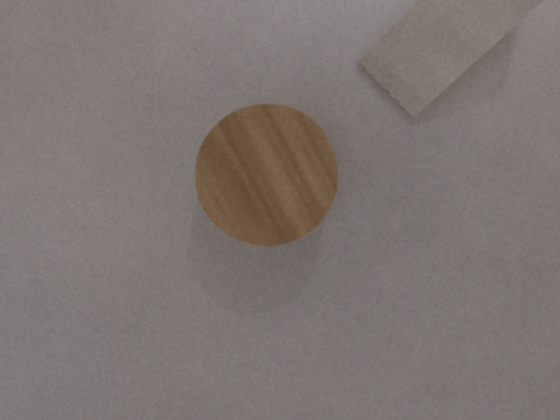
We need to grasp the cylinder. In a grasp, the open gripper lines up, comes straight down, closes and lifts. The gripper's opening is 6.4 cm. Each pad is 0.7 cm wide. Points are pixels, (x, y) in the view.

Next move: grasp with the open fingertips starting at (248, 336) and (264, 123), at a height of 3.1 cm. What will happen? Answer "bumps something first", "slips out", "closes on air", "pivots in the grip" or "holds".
closes on air
